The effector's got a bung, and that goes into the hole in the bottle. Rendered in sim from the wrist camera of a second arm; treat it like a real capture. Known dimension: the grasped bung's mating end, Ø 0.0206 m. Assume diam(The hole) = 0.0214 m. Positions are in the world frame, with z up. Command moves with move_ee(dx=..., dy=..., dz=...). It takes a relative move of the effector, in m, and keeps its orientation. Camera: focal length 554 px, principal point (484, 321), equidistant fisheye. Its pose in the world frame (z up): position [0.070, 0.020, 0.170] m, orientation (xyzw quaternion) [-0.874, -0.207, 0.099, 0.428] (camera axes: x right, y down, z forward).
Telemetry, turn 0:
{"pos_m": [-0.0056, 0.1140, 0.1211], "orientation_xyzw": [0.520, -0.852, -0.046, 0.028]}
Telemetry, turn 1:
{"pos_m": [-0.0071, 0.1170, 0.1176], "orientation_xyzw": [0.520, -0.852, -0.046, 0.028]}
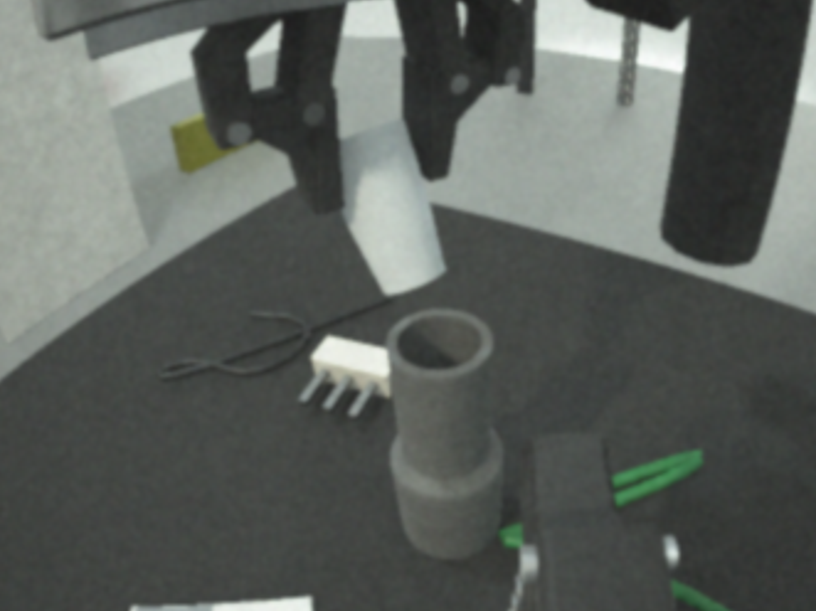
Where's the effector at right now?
[-0.0071, 0.1170, 0.1176]
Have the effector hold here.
move_ee(dx=0.0000, dy=0.0000, dz=0.0000)
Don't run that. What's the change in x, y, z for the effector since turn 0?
[-0.0015, 0.0030, -0.0035]
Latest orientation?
[0.520, -0.852, -0.046, 0.028]
